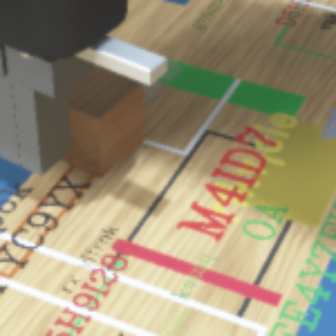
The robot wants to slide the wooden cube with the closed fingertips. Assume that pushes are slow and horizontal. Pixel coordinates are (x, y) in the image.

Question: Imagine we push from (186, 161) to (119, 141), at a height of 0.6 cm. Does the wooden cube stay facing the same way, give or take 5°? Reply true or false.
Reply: true
